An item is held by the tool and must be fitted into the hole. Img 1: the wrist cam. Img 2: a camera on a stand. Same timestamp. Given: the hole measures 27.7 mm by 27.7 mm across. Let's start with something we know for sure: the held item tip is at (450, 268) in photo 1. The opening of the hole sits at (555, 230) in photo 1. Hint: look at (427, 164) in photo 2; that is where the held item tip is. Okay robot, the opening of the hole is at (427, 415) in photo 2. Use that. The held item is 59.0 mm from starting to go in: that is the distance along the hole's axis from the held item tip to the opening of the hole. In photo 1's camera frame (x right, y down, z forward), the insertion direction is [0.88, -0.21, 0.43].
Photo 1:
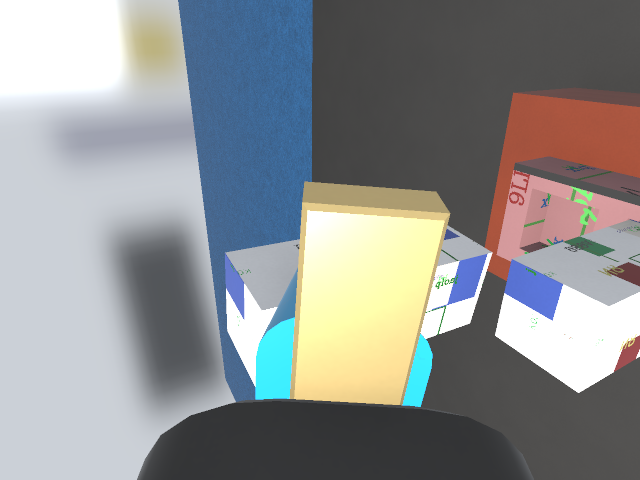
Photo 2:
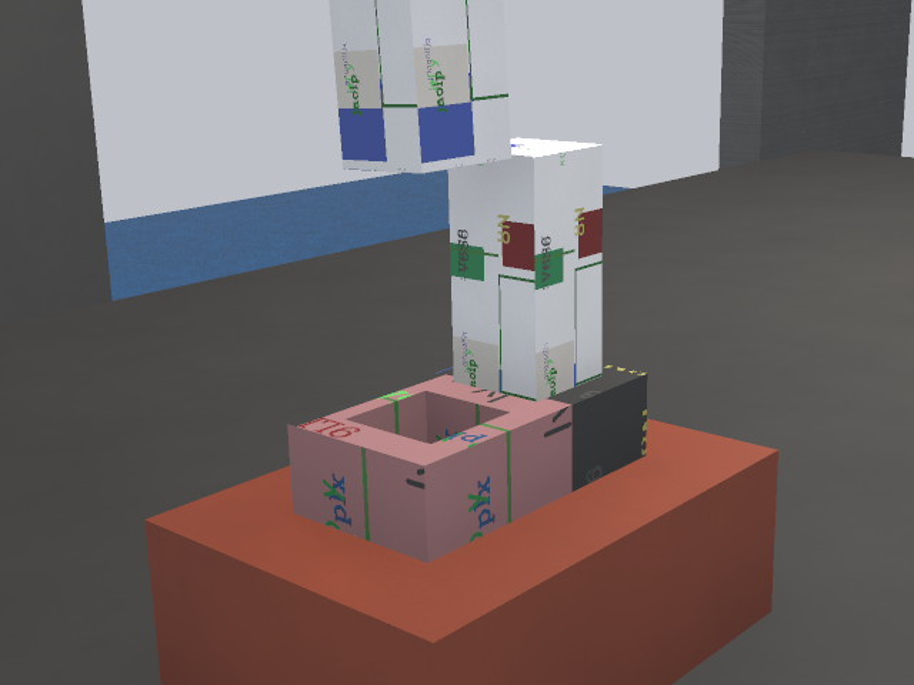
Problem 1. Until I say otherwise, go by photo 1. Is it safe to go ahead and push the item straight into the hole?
No. Swing the item's tail end 2° down in the image, pivoting on its tip. Roll it 5° counterclockwise, as seen from its tail end. Shift the item 1.5 mm up in the image and 2.1 mm away from the camera. Then guide it straight in.
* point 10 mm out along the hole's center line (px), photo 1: (538, 235)
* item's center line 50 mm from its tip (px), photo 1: (319, 302)
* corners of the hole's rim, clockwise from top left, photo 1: (532, 188), (599, 209), (579, 275), (518, 248)
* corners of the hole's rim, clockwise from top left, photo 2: (344, 419), (425, 390), (510, 412), (430, 444)
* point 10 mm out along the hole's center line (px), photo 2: (426, 375)
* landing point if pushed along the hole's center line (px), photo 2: (435, 412)
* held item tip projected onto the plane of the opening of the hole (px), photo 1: (561, 232)
